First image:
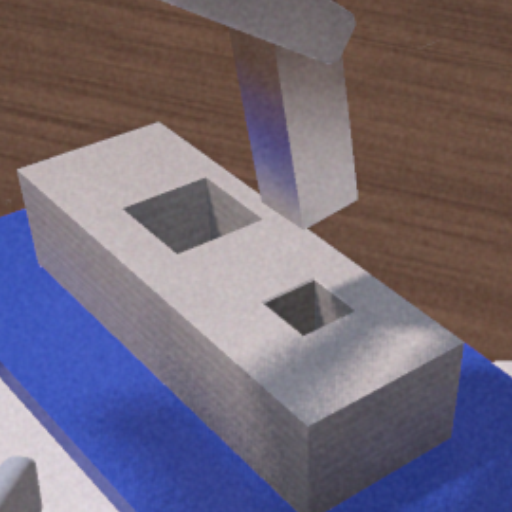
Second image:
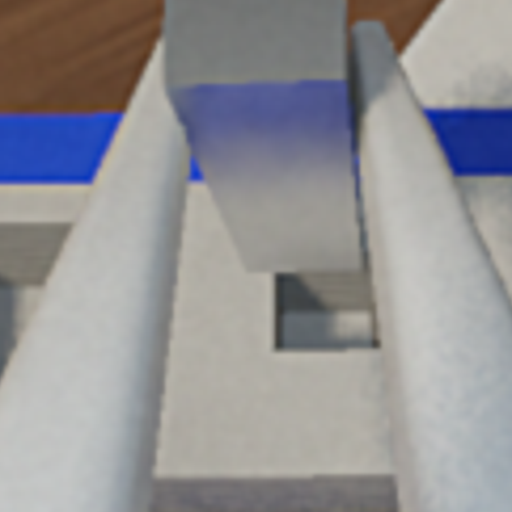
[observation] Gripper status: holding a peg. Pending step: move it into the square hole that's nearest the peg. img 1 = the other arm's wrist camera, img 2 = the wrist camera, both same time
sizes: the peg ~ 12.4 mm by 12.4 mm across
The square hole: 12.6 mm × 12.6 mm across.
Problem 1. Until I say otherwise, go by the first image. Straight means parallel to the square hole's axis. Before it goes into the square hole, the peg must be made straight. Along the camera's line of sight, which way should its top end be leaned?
Away from the camera
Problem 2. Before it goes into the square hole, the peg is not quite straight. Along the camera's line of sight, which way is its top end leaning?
Toward the camera
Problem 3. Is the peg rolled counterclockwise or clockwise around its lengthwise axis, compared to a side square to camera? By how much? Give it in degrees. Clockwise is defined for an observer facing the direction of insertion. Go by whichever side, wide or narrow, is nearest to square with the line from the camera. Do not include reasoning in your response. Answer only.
33 degrees counterclockwise
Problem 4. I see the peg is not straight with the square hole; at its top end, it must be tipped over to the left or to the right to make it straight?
It must be tipped to the right.
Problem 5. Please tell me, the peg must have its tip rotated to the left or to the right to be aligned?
To the left.
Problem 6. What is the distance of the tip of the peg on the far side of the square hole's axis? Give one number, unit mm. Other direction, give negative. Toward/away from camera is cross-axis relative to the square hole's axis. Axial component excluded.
3.1
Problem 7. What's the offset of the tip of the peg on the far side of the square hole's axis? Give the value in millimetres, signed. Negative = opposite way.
3.1
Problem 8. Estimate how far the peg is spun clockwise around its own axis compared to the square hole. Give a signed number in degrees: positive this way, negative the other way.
0
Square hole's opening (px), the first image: (309, 305)
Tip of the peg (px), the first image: (309, 200)
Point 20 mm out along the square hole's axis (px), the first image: (309, 215)
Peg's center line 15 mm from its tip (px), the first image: (298, 124)
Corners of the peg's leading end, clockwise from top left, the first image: (261, 202), (315, 173), (358, 199), (303, 230)
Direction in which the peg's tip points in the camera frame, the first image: [0.09, 0.66, 0.75]
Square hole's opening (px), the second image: (326, 298)
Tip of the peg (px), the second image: (303, 215)
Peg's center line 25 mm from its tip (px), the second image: (285, 138)
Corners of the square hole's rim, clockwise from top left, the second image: (274, 250), (375, 249), (380, 347), (274, 349)
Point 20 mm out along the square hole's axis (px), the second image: (325, 235)
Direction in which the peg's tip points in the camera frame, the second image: [0.09, 0.41, 0.91]
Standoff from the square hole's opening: 21.0 mm
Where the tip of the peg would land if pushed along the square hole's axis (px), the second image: (306, 283)
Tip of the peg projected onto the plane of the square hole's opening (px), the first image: (309, 296)
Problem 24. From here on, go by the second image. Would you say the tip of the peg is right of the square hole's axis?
No
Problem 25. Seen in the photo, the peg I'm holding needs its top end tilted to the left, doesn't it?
No
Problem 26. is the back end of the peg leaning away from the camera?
no
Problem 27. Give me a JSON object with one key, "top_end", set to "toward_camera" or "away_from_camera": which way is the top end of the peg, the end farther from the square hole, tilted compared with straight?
{"top_end": "toward_camera"}
